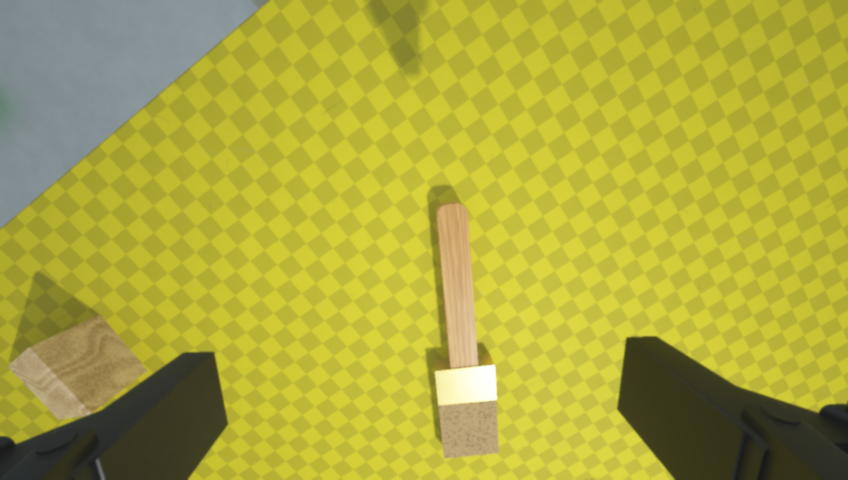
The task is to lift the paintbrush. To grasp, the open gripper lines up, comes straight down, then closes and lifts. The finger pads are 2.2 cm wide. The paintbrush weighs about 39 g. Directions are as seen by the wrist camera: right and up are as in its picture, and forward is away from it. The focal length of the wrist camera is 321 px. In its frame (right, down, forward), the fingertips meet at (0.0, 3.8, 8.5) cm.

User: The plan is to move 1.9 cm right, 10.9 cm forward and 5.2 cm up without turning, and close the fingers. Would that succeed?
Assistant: Yes
